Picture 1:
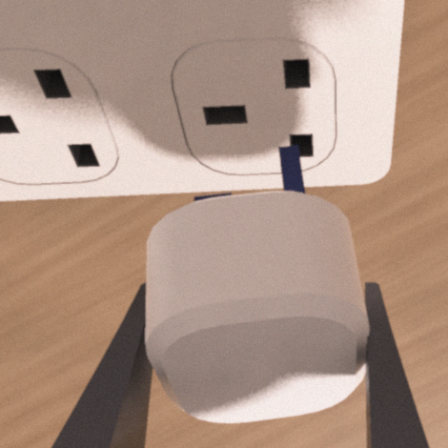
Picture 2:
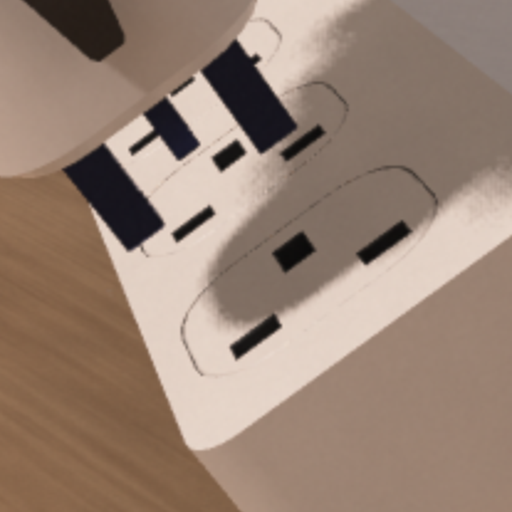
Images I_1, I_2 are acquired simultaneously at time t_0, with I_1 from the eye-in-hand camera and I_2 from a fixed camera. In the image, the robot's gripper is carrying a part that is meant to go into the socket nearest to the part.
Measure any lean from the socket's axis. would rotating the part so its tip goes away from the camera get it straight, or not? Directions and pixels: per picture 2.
no
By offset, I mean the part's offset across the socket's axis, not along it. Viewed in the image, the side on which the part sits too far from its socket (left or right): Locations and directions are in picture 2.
Left
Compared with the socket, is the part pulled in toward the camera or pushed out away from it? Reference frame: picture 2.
Pushed out
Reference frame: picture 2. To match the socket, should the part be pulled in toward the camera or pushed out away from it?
Pulled in
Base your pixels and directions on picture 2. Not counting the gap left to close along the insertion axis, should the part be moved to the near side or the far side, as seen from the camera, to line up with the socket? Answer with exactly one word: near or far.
near
